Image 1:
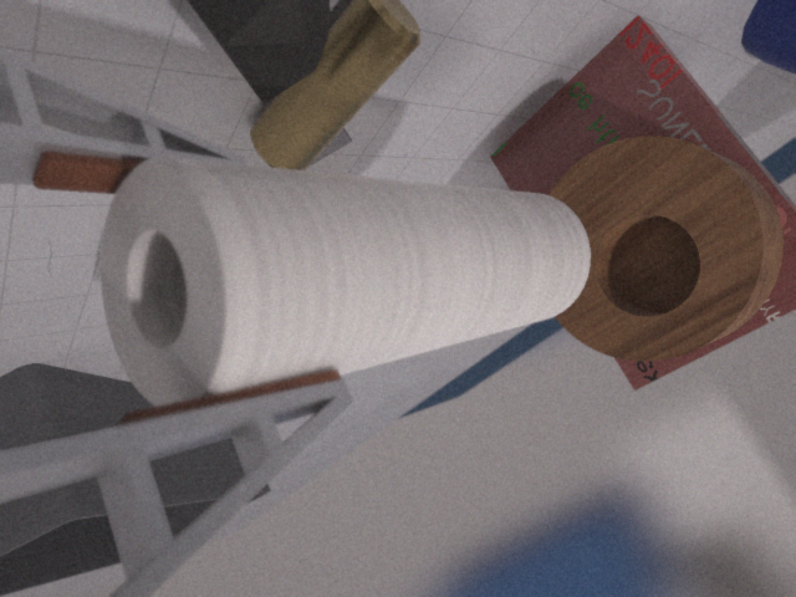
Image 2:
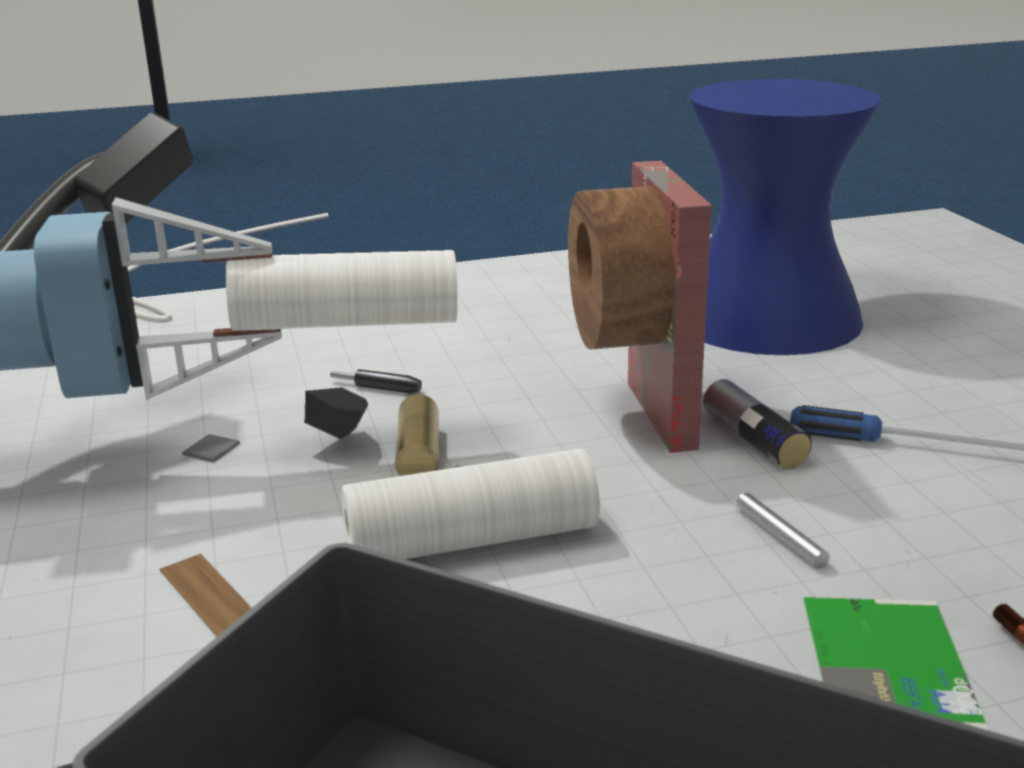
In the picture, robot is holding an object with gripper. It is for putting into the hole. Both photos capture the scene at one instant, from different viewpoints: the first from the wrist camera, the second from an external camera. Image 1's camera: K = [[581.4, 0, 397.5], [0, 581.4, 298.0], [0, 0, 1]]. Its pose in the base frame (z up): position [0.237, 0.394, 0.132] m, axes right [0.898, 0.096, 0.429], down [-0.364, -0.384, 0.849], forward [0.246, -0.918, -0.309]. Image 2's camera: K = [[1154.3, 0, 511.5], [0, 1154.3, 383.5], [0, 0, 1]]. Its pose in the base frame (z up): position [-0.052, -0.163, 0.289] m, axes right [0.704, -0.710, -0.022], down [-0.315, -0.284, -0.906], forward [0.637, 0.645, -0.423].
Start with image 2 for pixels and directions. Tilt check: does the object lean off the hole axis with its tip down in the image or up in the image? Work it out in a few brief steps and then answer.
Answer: Tip at (454, 286)
50 mm back along its center line: (354, 289)
If it were straight, that would be at (355, 294)
The difference has a component of 4.5 px up in the image
At about 2.0 px/mm, that's 4.5 / 2.0 = 2.2 mm
Its rear end leans asin(2.2 / 50) = 3° that way, so its tip points down in the image
=> Down
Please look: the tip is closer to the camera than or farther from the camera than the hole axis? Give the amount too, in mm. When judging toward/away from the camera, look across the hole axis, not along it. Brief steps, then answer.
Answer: Image 2: tip at (454, 286), hole at (584, 257)
Image 1: tip at (528, 257), hole at (644, 266)
Let g be the gap along the axis, d the offset away from image 2's camera, and s the offset downward in image 2
s ≈ 9.7 mm
In image 2 it looks 66.6 mm out along the axis: 0.98 g + 0.21 d = 66.6
In image 1 it looks -5.0 mm across the axis (down is positive): -0.75 d - 0.66 s = -5.0
Solving: g = 68.4 mm, d = -1.9 mm
=> 1.9 mm closer
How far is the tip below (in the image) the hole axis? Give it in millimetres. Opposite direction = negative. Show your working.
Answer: Tip at (454, 286), hole at (584, 257)
Gap along the axis ≈ 68.4 mm
Pushed straight in, it lands at (586, 276)
Its miss has a component of 18.9 px down in the image
Scale that way ≈ 1.95 px/mm
Offset = 18.9 / 1.95 = 9.7 mm
=> 9.7
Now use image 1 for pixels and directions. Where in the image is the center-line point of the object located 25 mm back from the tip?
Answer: (481, 261)
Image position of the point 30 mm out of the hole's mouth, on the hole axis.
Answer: (612, 268)
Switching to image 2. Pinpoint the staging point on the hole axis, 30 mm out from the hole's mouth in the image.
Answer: (526, 262)
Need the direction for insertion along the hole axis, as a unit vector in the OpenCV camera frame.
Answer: [0.99, -0.09, 0.14]
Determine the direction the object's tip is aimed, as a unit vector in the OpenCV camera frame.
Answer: [0.99, -0.04, 0.14]
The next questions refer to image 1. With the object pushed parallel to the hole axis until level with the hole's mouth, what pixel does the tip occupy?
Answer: (620, 254)
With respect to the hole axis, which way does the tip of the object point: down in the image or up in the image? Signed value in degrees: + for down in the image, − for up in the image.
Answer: -1
